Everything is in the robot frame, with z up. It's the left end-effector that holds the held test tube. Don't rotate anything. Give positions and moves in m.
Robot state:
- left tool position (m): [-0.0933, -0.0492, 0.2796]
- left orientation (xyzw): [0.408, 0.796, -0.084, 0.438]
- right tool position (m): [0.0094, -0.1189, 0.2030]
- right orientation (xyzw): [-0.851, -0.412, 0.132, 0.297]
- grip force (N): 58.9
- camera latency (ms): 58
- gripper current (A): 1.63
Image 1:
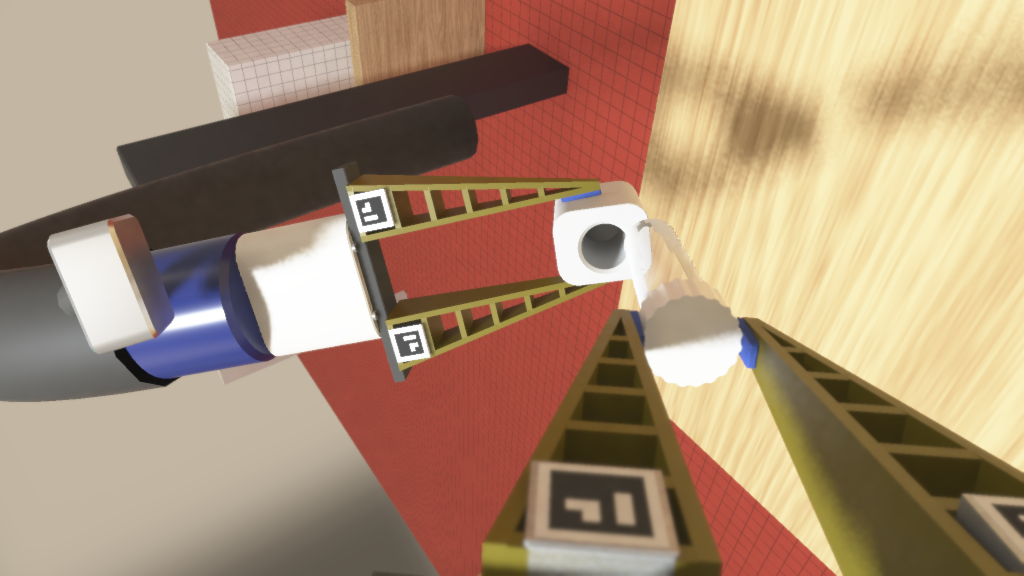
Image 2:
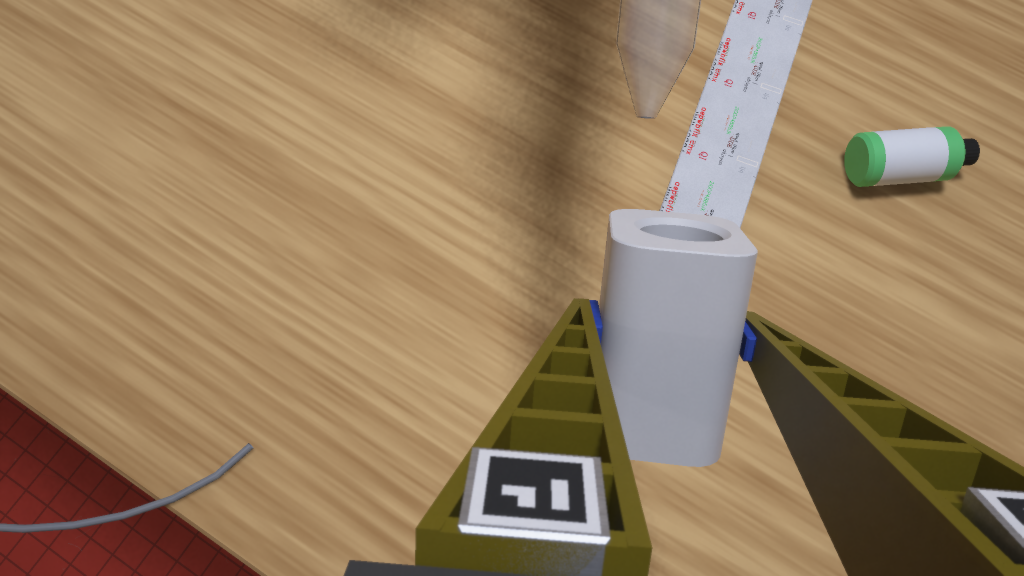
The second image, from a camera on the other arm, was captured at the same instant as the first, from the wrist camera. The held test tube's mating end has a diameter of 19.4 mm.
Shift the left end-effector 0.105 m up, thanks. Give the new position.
[-0.0933, -0.0492, 0.3846]
